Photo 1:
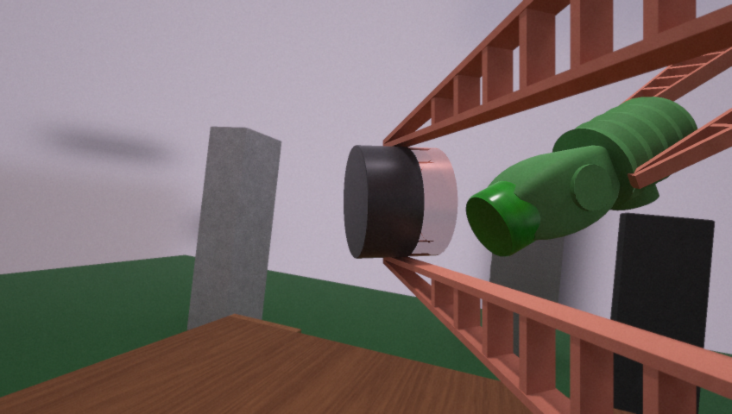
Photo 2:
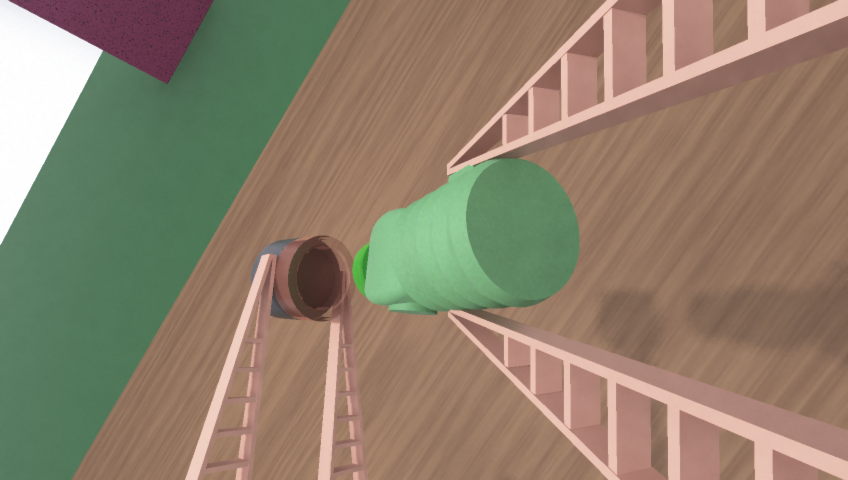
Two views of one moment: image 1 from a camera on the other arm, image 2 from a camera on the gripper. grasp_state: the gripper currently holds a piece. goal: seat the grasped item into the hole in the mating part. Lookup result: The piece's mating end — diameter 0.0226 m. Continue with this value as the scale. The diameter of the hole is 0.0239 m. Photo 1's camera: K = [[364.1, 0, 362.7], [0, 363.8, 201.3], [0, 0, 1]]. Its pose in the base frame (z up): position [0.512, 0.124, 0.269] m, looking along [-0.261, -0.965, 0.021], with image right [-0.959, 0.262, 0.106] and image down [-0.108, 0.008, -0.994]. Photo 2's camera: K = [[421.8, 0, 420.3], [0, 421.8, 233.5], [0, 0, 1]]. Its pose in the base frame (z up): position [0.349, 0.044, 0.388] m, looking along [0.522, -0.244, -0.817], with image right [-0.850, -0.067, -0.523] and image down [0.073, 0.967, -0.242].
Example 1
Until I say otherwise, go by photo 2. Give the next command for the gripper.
Tilt the piece's back end 6° down in the image and 25° away from the camera, pivoting on its tip. Shift the piece 1.9 mm down in the image and 8.7 mm towards the camera. Then slide it straight in.

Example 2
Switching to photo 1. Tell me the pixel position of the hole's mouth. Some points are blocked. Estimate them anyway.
(431, 201)

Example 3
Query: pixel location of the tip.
(487, 227)

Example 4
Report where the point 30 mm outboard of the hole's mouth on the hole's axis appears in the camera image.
(518, 201)

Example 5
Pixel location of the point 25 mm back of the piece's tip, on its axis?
(545, 194)

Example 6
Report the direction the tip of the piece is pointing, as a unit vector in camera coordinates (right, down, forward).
[-0.87, 0.43, -0.23]

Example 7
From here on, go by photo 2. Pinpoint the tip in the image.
(381, 271)

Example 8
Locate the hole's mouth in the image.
(324, 277)

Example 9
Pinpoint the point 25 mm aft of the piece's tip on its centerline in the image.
(411, 262)

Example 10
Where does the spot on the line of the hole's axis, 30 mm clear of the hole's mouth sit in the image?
(383, 276)

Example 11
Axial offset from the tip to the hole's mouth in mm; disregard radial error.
21.1 mm

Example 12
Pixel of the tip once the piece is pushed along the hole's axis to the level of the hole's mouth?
(342, 272)

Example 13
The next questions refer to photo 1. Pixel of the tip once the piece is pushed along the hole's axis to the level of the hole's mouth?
(426, 228)

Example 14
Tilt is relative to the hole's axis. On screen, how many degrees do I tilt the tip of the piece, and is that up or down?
25°, up

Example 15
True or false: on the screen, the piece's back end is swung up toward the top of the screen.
True
